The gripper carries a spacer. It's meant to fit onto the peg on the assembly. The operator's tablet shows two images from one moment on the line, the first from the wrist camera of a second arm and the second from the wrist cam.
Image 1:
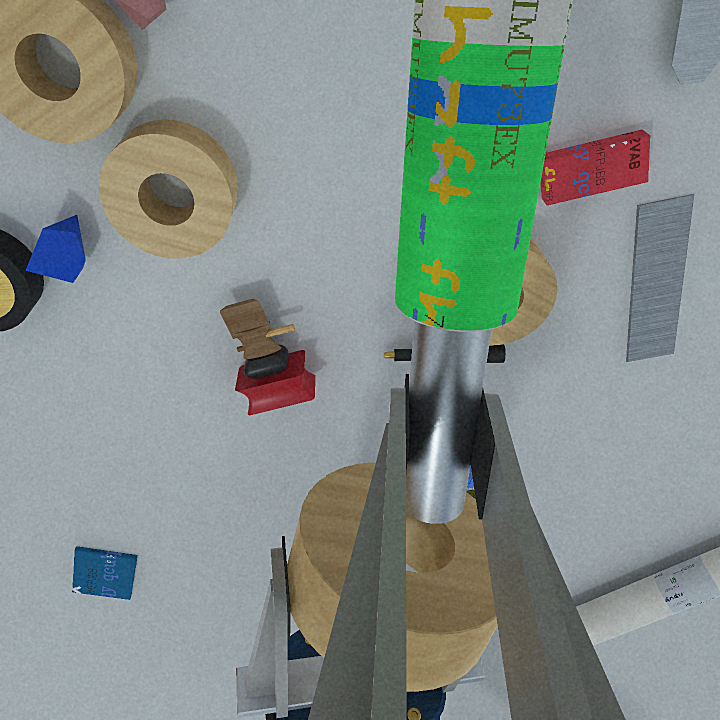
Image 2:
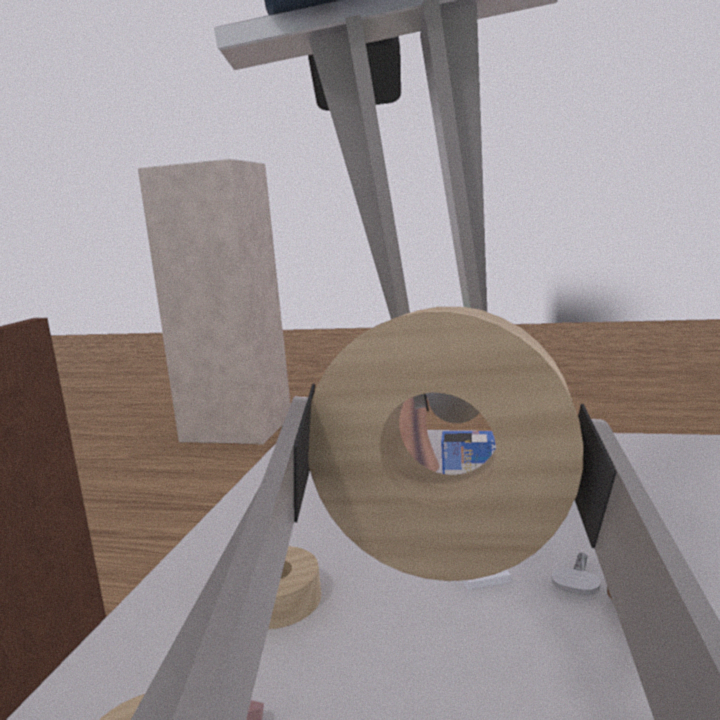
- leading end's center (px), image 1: (409, 534)
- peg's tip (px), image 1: (431, 500)
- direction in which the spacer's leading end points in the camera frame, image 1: [0.23, -0.85, -0.47]
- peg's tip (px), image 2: (456, 395)
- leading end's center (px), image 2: (448, 425)
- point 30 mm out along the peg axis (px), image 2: (471, 423)
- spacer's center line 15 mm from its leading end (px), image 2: (439, 443)
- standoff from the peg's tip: 14.7 mm
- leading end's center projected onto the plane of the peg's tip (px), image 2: (443, 411)
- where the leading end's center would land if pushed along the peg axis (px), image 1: (414, 488)

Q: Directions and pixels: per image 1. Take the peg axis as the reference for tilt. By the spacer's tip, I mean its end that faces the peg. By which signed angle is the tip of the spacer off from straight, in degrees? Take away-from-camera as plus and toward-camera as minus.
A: +3°

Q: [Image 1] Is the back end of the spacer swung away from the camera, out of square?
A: No

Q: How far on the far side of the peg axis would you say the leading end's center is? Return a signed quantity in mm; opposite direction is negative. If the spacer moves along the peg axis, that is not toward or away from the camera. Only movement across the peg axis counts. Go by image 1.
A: 3.2

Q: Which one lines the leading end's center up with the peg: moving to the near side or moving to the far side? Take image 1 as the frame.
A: near side
